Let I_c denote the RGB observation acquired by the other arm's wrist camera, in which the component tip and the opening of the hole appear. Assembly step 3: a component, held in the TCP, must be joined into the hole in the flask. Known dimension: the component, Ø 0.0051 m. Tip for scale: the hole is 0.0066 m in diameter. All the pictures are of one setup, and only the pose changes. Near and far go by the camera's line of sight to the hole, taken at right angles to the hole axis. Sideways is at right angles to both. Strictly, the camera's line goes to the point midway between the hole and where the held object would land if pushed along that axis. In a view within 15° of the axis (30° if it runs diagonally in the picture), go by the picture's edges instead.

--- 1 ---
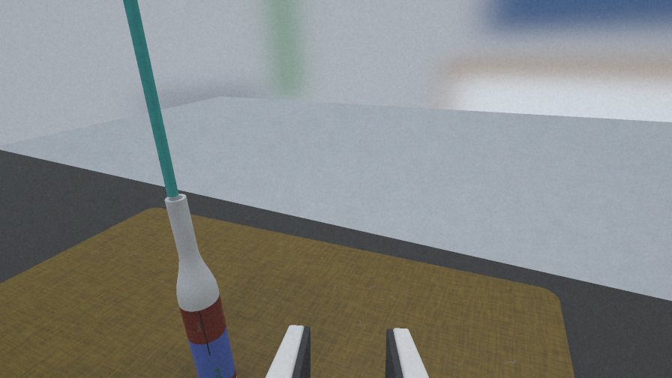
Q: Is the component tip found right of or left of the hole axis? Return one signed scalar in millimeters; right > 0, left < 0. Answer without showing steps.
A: -0.8
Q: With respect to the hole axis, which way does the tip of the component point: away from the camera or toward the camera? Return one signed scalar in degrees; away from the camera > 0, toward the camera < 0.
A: -1
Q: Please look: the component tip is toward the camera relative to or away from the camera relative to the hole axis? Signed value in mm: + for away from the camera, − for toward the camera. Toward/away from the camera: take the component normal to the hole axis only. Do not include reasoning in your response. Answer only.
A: -5.4
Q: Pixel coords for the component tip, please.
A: [173, 195]
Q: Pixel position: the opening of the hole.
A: [175, 198]
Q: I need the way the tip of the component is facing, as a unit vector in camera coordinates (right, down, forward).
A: [0.03, 0.93, 0.37]

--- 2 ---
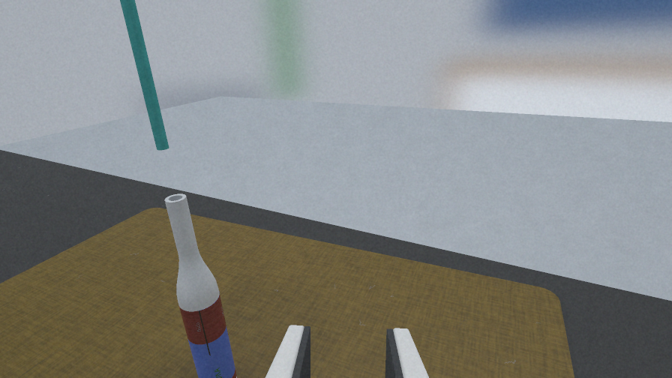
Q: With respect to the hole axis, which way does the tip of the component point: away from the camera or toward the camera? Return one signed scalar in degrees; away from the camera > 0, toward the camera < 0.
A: 0
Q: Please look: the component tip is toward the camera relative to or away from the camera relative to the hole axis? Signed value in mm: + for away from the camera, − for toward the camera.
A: -9.2
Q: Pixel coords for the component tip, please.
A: [163, 148]
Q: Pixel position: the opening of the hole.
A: [175, 198]
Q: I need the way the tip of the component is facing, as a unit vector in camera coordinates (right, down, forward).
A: [0.04, 0.92, 0.40]

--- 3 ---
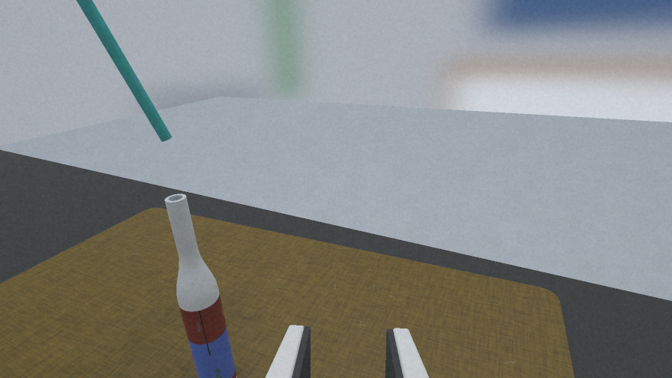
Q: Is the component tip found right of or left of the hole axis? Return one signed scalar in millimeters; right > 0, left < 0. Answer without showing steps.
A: 2.2
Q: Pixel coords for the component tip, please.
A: [166, 139]
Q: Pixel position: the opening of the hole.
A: [175, 198]
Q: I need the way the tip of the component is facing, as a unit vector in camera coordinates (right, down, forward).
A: [0.30, 0.82, 0.48]

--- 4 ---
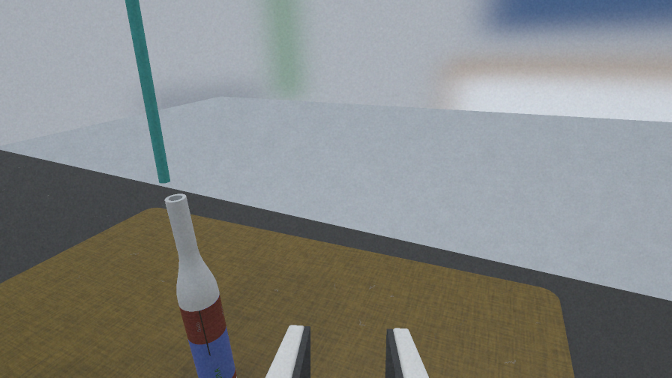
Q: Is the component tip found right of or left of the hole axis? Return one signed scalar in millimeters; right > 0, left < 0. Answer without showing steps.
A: -2.9
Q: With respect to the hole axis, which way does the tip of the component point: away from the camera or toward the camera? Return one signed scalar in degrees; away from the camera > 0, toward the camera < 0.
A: -1
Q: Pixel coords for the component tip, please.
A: [164, 181]
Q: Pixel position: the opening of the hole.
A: [175, 198]
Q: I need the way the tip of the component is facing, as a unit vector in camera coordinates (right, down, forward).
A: [-0.01, 0.93, 0.37]

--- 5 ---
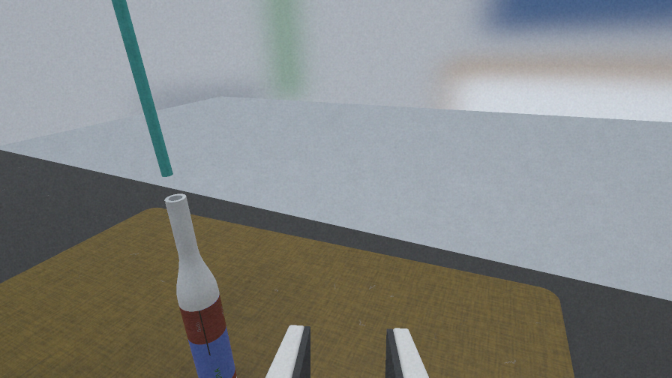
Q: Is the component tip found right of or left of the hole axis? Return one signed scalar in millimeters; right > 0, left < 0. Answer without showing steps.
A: -1.1
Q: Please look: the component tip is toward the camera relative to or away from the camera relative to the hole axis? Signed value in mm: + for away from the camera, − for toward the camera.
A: -1.5
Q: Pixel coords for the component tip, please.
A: [167, 175]
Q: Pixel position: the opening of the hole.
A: [175, 198]
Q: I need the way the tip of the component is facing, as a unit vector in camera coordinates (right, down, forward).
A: [0.06, 0.91, 0.41]

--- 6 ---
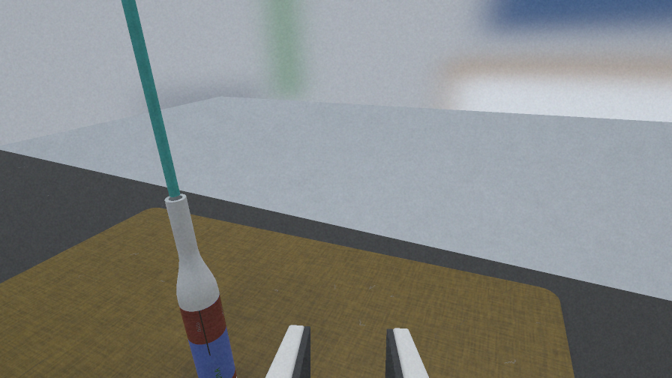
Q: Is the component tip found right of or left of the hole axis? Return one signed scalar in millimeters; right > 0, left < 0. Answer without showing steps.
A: 0.0
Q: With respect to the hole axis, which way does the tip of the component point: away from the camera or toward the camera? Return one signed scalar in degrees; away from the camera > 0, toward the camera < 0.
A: 0
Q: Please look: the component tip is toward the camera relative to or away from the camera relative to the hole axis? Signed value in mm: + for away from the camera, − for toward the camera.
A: 0.0
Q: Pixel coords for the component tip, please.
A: [174, 195]
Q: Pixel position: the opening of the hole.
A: [175, 198]
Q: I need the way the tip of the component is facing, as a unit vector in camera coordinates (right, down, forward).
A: [0.04, 0.92, 0.40]

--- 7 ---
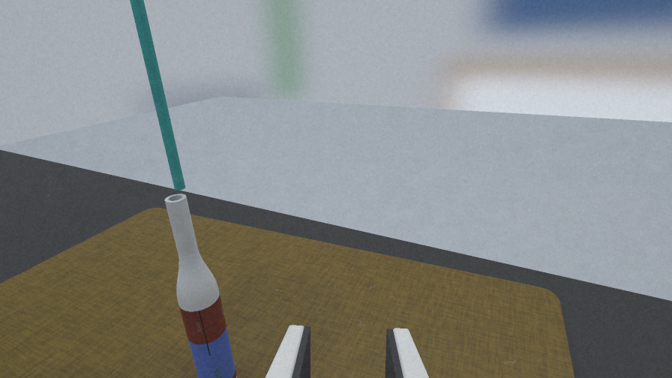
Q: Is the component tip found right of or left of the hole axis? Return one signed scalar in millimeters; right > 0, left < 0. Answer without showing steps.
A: 3.1
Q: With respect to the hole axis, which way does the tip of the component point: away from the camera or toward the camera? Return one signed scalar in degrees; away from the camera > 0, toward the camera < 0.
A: 0
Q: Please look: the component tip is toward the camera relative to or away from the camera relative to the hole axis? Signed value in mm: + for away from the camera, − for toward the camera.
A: 0.9
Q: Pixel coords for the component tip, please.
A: [180, 188]
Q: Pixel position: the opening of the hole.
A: [175, 198]
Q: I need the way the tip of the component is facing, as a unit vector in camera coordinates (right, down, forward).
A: [0.04, 0.92, 0.40]
